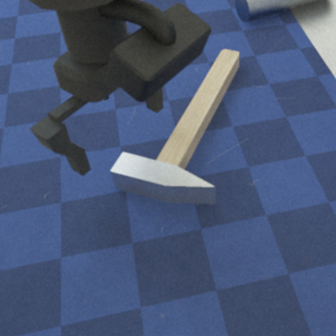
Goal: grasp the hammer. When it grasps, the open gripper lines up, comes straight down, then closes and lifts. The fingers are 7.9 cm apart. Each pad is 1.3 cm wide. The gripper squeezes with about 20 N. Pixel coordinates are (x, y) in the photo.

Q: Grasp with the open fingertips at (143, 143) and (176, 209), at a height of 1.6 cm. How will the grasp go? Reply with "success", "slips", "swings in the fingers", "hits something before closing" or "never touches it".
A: success
